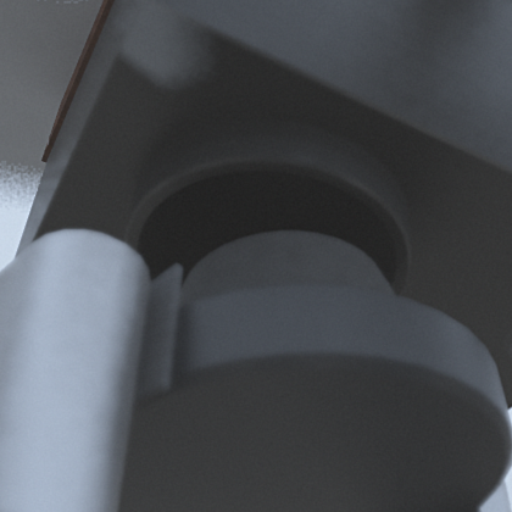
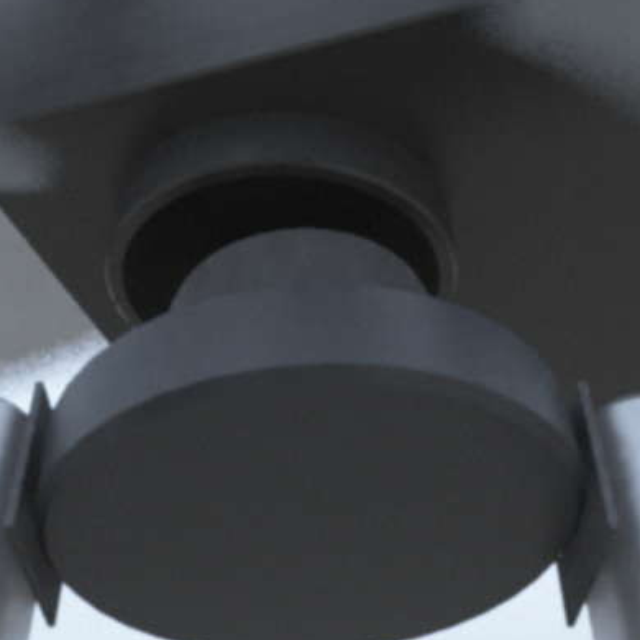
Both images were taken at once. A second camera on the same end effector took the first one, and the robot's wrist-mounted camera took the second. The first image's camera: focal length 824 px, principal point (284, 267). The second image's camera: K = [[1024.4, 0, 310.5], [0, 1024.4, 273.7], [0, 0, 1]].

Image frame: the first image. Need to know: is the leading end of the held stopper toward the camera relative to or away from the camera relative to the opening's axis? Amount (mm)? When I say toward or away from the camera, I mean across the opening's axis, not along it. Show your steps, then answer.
The first image: leading end at (283, 301), opening at (266, 265)
The second image: leading end at (299, 320), opening at (281, 286)
Let g be the gap along the axis, d the offset away from the first image's camera, and s the offset to the right in the first image
s ≈ 2.4 mm
In the first image it looks 4.4 mm out along the axis: 0.76 g + 0.65 d - 0.01 s = 4.4
In the second image it looks 2.0 mm across the axis (right is positive): 0.7 d + 0.71 s = 2.0
Solving: g = 5.5 mm, d = 0.4 mm
Answer: Away, 0.4 mm
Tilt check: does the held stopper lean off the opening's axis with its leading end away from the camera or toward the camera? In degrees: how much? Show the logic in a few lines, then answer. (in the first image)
Leading end at (283, 301)
20 mm back along its center line: (292, 441)
If it were straight, that would be at (275, 443)
The difference has a component of 1.8 px toward the camera
At about 4.34 px/mm, that's 1.8 / 4.34 = 0.4 mm
Its back end leans asin(0.4 / 20) = 1° that way, so its leading end points away from the camera
Answer: Away, 1°
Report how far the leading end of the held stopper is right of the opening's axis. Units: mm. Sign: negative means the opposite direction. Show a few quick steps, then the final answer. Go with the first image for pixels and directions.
Leading end at (283, 301), opening at (266, 265)
Gap along the axis ≈ 5.5 mm
Pushed straight in, it lands at (285, 268)
Its miss has a component of 18.6 px right
Scale that way ≈ 7.63 px/mm
Offset = 18.6 / 7.63 = 2.4 mm
Answer: 2.4
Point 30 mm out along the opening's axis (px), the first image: (251, 478)
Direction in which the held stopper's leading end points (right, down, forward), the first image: [-0.05, -0.75, 0.66]
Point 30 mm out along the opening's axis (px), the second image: (275, 552)
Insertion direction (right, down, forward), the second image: [0.00, -0.78, 0.63]
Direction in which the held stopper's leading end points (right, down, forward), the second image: [-0.06, -0.72, 0.69]
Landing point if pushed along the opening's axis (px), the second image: (300, 278)
